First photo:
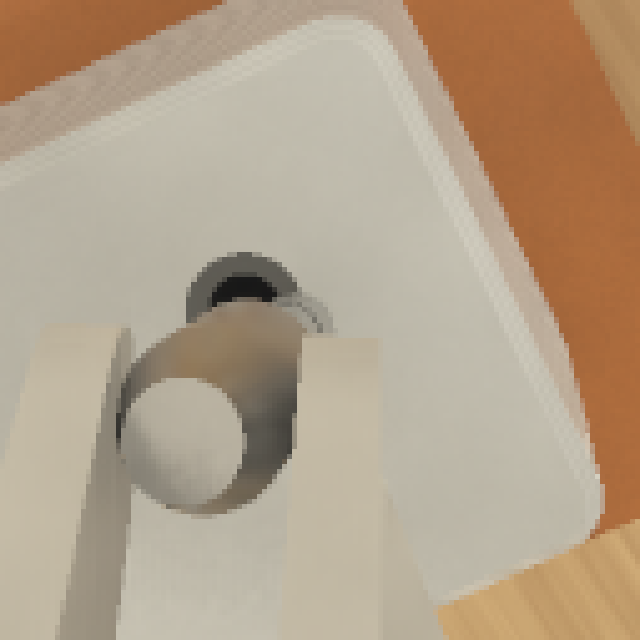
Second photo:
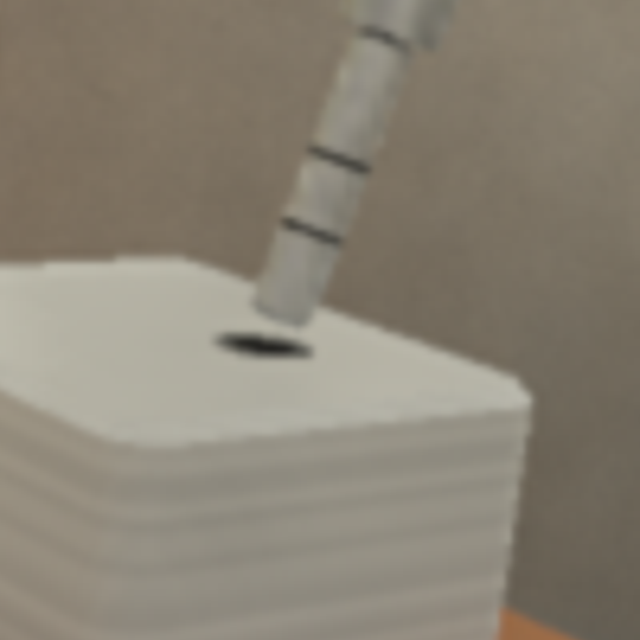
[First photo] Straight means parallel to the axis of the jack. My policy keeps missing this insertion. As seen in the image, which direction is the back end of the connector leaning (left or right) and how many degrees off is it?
Left, 7 degrees
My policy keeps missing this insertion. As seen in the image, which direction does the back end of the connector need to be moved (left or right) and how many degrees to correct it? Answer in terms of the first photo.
Right, 7 degrees
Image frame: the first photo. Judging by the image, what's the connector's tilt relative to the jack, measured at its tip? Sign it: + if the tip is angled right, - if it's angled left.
7°
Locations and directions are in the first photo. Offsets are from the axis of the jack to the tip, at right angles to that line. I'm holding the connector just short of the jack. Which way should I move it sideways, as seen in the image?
Left.
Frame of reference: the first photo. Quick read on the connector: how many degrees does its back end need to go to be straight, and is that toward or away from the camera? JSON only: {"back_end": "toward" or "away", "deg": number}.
{"back_end": "away", "deg": 15}
